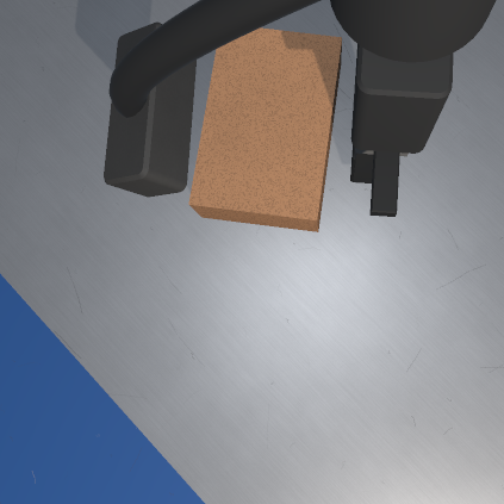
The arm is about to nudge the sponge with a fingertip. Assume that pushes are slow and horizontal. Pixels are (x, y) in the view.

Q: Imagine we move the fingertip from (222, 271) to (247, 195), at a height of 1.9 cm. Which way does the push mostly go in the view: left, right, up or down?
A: up

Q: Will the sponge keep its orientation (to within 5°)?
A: Yes.
